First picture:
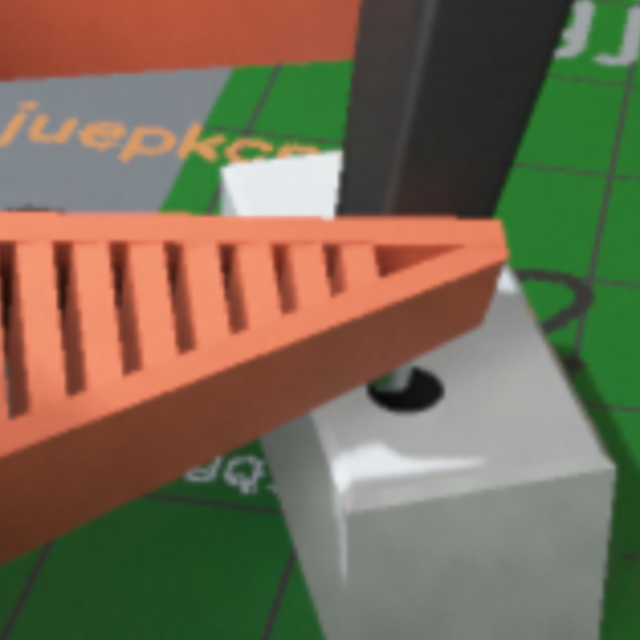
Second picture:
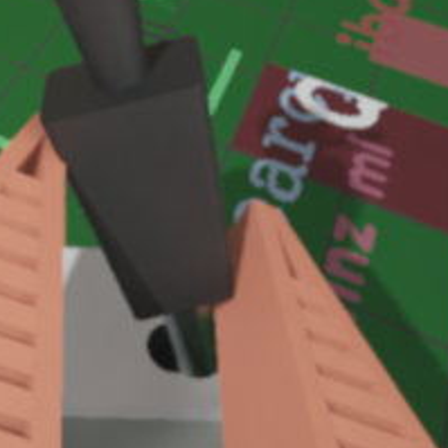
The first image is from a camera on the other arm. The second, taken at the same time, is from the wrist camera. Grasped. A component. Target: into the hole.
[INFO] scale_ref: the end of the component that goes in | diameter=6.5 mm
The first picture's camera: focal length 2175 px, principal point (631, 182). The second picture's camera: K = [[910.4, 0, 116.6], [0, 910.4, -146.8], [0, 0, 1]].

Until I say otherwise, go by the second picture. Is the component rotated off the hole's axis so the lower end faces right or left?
Right

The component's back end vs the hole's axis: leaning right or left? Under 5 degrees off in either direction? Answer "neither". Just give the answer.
Left

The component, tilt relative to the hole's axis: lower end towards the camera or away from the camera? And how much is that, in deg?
Towards, 12 degrees

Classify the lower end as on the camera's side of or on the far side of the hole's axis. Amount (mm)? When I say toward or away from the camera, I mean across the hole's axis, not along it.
Camera's side, 2.9 mm

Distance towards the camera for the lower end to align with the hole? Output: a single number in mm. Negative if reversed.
-2.9

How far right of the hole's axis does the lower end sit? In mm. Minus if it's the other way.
4.1

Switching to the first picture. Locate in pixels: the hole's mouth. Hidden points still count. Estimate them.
(405, 389)

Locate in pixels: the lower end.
(369, 378)

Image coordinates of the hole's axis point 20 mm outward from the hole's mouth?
(412, 197)

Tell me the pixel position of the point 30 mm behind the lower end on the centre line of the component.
(454, 33)

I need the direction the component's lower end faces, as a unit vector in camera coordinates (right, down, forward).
[-0.25, 0.96, 0.10]

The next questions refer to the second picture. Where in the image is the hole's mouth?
(172, 347)

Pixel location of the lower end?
(204, 358)

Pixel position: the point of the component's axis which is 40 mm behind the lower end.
(117, 61)

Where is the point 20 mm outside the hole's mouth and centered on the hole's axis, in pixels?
(195, 243)

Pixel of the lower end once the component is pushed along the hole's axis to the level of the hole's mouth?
(199, 379)

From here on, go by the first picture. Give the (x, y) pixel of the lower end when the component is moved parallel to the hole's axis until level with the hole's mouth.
(368, 417)

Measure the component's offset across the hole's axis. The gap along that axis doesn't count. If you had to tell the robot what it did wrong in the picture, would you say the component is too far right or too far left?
I'd say it's too far left.

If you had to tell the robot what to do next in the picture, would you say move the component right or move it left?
I'd say move it right.

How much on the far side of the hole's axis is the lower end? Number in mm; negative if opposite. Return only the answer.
-3.9
